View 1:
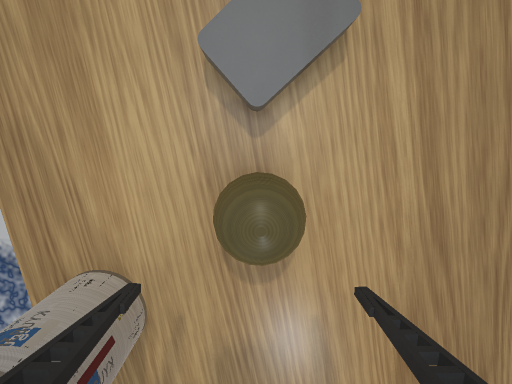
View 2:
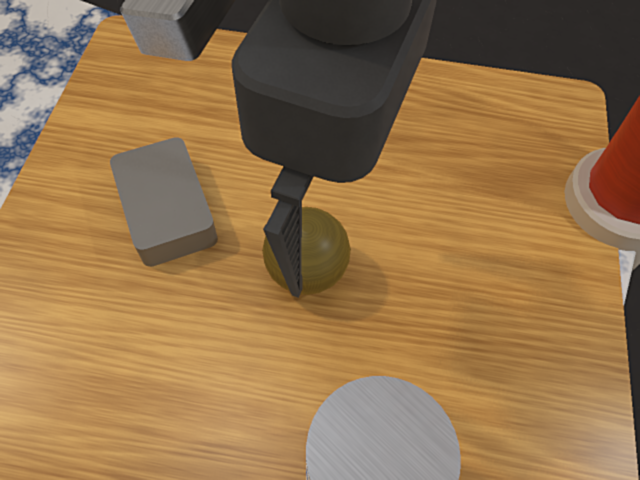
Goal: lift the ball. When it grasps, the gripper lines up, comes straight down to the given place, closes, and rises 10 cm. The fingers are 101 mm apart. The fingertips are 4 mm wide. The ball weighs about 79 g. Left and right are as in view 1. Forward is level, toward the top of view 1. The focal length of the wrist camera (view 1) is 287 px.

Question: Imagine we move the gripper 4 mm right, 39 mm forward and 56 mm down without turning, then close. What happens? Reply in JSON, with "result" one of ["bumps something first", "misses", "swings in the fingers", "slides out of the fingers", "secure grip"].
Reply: {"result": "slides out of the fingers"}

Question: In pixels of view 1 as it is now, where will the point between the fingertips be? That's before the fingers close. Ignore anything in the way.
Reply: (255, 189)

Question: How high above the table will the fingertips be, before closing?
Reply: 40 mm
